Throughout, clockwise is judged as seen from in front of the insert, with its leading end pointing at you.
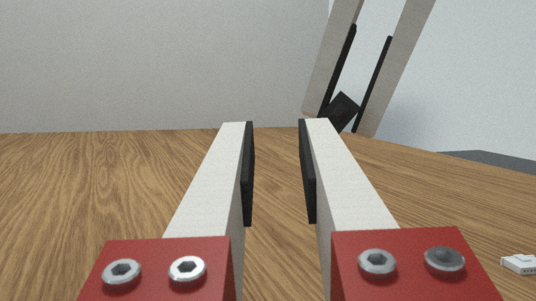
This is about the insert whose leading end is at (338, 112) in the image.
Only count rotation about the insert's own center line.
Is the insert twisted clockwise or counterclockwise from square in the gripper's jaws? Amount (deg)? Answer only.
clockwise, 20°
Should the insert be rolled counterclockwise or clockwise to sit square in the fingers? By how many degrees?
counterclockwise, 20°
